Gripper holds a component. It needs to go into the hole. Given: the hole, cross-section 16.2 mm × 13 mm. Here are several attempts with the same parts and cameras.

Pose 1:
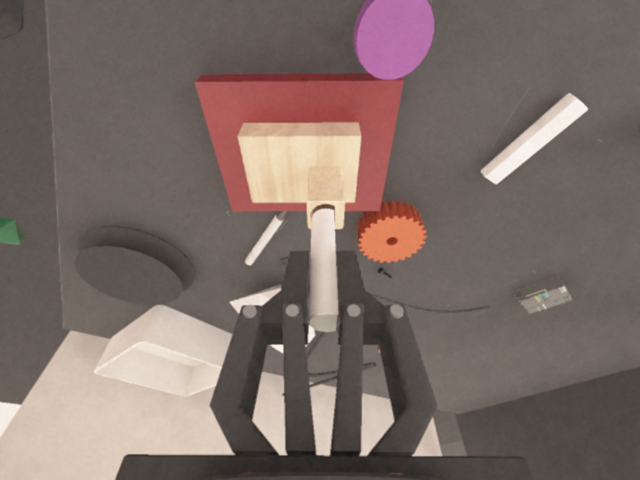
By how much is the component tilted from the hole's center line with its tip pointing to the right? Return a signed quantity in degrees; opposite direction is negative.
0
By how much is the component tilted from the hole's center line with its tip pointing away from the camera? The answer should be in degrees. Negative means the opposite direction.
0
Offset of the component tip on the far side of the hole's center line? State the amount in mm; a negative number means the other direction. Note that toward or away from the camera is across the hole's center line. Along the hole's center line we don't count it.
0
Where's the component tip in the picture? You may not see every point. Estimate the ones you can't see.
[325, 218]
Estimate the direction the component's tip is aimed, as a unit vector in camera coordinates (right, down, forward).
[0.01, -0.71, 0.70]

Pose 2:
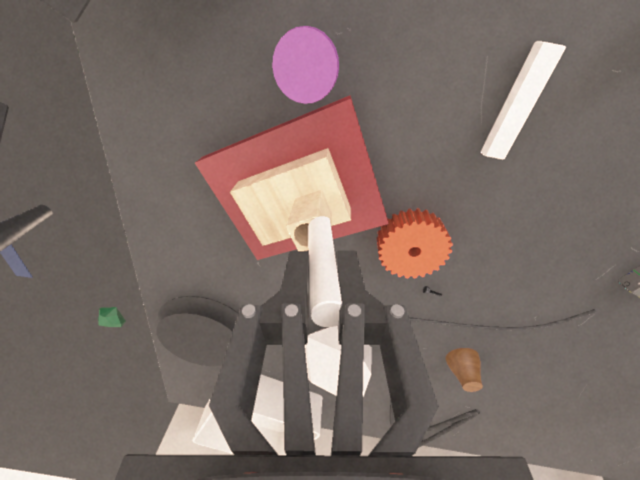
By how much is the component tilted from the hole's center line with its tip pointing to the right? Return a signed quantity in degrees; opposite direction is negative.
-7
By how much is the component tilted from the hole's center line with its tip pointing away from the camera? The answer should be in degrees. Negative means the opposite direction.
1
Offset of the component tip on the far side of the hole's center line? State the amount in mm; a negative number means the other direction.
-8
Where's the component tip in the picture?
[321, 227]
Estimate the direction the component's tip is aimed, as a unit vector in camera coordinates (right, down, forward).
[-0.05, -0.57, 0.82]

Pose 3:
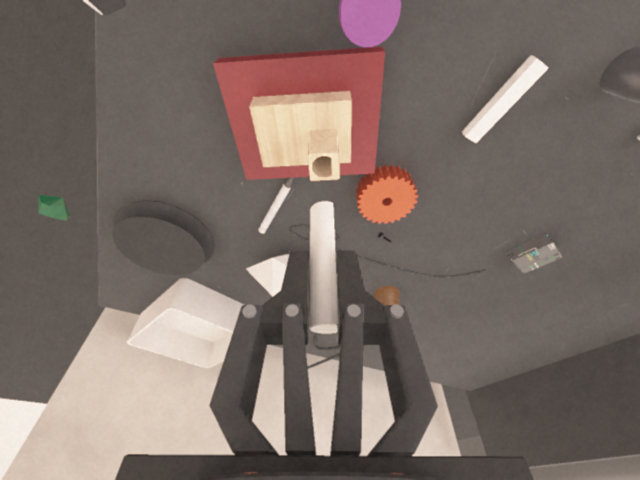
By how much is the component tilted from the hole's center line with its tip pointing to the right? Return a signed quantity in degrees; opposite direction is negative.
-1
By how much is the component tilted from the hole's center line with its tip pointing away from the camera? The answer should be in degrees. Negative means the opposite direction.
-12
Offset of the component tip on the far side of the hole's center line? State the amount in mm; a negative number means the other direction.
-5
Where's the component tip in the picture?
[324, 209]
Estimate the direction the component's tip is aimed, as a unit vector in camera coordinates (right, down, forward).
[-0.01, -0.84, 0.54]

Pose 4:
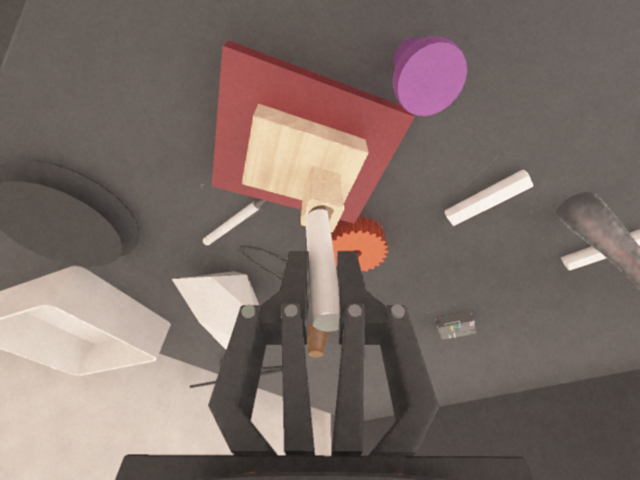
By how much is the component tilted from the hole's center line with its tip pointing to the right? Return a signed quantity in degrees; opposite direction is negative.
-5
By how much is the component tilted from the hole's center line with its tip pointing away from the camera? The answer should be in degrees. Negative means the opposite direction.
0
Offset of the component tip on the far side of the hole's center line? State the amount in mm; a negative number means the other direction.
-4
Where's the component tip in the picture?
[319, 219]
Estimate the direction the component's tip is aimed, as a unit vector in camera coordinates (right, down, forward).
[-0.08, -0.70, 0.71]

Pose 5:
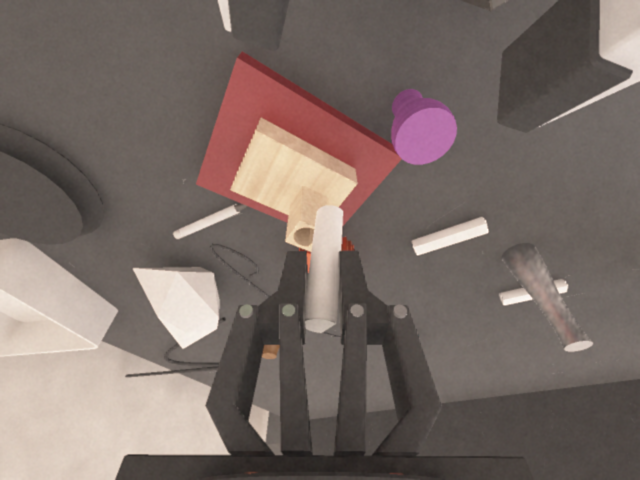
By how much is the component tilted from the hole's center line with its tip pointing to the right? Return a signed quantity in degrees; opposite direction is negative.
5
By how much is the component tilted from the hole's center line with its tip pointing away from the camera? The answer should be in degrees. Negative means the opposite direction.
-6
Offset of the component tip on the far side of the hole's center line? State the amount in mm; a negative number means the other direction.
-22
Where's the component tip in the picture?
[330, 214]
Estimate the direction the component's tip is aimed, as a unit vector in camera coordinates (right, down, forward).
[0.09, -0.78, 0.62]

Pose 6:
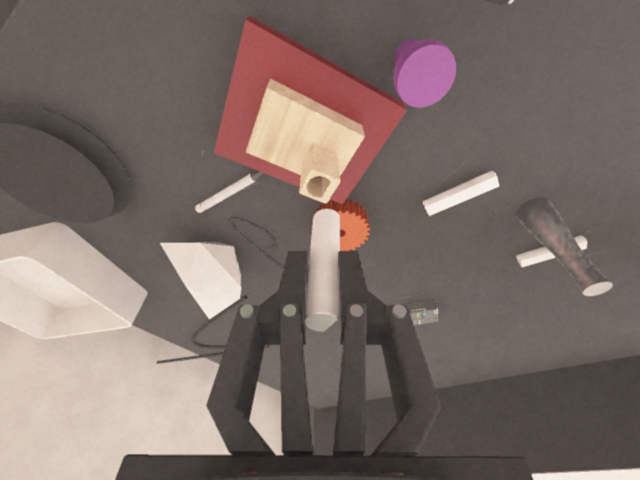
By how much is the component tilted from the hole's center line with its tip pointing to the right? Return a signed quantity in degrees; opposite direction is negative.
2
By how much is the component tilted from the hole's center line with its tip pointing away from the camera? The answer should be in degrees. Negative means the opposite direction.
0
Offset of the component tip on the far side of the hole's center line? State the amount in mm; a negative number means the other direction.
-3
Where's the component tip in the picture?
[327, 219]
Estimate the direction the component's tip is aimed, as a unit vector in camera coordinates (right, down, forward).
[0.05, -0.71, 0.71]

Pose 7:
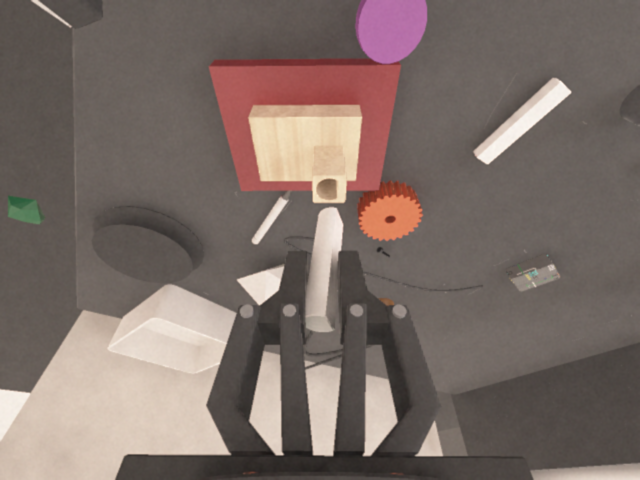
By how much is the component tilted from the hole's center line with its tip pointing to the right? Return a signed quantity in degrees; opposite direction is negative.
6
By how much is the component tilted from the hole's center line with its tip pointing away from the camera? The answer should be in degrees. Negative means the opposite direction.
0
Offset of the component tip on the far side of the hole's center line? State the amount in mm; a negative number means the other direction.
-1
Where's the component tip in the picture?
[332, 217]
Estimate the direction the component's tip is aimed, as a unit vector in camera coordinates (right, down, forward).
[0.11, -0.74, 0.67]
